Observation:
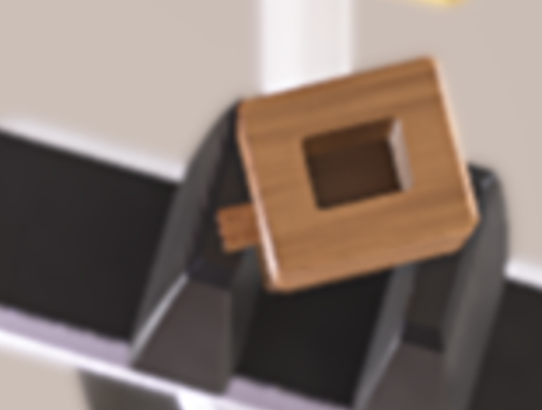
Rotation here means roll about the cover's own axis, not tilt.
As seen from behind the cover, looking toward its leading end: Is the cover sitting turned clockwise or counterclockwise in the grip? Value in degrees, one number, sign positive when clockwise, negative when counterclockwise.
30
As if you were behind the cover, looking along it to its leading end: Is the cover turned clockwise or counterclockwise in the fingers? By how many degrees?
30 deg clockwise
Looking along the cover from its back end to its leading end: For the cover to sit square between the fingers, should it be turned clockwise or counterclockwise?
counterclockwise
